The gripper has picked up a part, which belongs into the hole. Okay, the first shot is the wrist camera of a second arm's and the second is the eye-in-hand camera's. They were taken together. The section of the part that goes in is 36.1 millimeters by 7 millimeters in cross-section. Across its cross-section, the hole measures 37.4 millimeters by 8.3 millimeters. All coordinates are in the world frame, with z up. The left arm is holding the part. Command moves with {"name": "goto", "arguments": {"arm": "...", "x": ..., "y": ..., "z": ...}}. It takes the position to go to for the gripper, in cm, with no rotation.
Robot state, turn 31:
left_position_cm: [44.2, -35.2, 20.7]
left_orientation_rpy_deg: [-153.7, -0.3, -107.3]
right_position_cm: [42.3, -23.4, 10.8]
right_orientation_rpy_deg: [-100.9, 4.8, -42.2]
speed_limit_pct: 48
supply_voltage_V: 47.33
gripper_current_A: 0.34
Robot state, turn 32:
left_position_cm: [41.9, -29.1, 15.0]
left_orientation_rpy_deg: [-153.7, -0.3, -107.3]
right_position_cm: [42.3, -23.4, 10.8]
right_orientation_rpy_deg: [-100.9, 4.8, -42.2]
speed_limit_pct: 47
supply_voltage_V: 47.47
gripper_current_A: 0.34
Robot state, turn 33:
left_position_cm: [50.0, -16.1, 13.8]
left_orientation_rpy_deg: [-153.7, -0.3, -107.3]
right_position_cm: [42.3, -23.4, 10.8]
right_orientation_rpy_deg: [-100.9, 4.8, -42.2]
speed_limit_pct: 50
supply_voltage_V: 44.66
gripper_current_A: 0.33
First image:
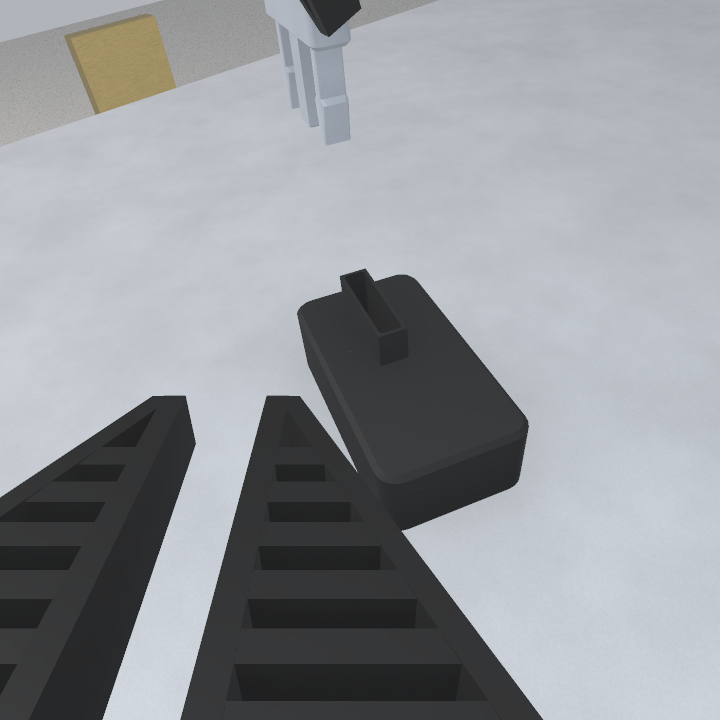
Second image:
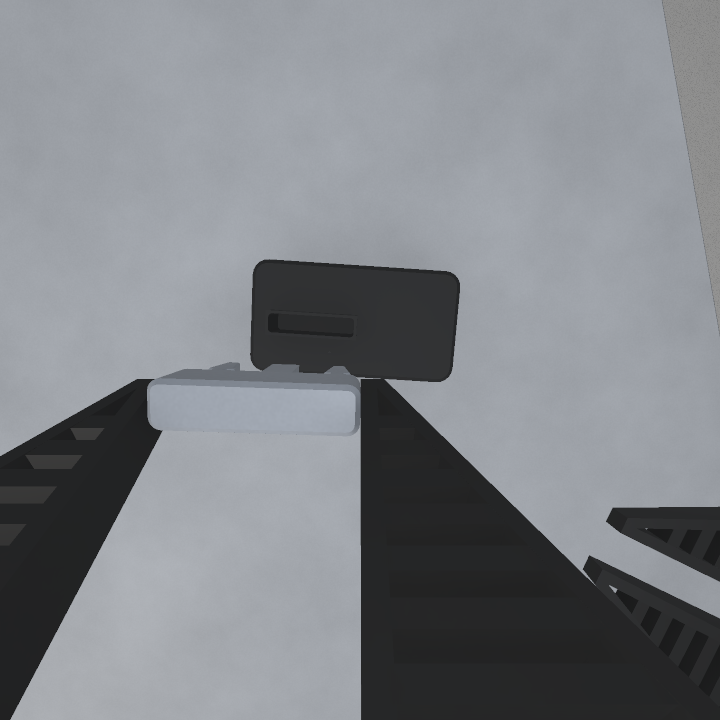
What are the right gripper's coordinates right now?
[42.3, -23.4, 10.8]
